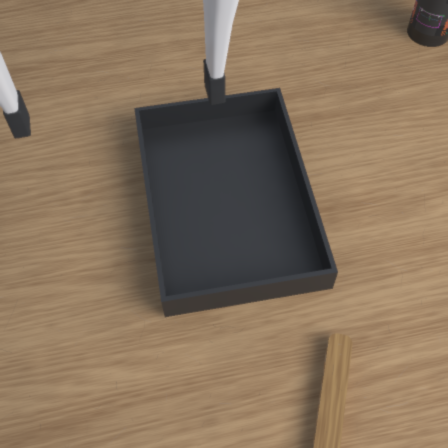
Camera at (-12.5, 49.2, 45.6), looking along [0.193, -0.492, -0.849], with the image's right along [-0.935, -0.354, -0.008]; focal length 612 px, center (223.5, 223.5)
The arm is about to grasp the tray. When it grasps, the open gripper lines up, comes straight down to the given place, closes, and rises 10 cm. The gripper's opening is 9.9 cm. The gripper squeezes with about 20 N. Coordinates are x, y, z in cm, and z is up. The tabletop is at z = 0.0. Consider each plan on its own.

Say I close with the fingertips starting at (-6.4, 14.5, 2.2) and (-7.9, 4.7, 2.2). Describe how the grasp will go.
A finger hits the tray on the way in.

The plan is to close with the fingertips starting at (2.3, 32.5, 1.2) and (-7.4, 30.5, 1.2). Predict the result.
It slips out as the fingers close.

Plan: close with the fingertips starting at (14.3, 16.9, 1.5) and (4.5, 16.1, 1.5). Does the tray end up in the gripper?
Yes

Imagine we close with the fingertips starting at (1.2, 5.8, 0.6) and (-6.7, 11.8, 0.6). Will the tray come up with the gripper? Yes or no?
No

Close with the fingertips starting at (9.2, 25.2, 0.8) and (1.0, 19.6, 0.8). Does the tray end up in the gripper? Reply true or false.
true

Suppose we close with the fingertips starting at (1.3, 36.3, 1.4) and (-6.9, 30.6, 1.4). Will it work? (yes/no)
no

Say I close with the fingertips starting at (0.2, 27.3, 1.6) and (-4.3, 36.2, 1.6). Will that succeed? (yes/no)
yes
